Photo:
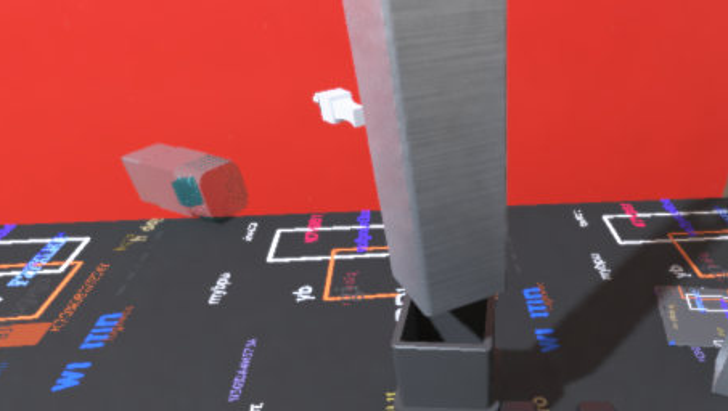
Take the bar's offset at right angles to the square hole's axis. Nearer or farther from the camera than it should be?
nearer
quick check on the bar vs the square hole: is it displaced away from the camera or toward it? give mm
toward the camera, 7.1 mm
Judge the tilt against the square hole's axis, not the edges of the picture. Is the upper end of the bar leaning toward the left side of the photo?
Yes
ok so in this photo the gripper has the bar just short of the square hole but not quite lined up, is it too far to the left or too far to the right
too far to the right
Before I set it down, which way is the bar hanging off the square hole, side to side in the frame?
Right
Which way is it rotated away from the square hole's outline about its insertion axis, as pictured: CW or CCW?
CCW
